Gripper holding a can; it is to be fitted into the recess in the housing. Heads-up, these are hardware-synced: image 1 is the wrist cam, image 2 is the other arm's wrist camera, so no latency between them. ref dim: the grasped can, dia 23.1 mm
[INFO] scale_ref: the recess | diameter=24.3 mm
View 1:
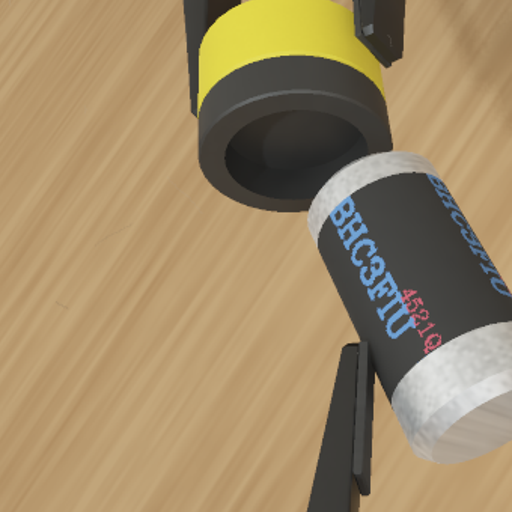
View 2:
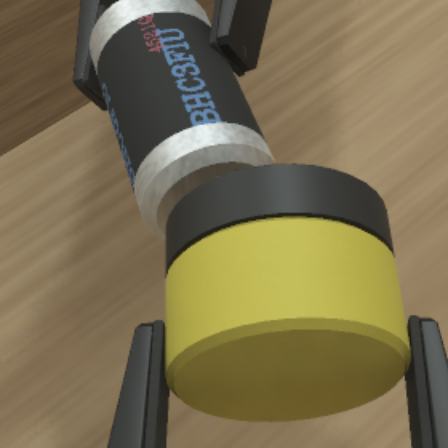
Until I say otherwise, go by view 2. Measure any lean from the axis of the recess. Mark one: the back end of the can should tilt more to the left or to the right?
right
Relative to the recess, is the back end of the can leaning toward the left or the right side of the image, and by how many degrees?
Toward the left side, 15.0 degrees
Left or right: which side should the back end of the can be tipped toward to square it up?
Right
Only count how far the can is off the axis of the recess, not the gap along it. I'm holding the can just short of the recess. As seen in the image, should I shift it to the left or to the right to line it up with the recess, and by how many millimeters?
To the right, 9.3 mm
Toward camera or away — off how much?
6.4 mm away from the camera.
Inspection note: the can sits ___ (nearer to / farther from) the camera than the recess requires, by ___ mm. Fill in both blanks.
Farther from, 6.4 mm
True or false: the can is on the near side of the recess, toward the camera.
False
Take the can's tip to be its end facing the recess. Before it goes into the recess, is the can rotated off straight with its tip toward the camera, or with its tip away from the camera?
It's rotated with its tip toward the camera.
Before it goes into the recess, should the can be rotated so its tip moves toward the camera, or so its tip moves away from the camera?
It should be rotated so its tip moves away from the camera.
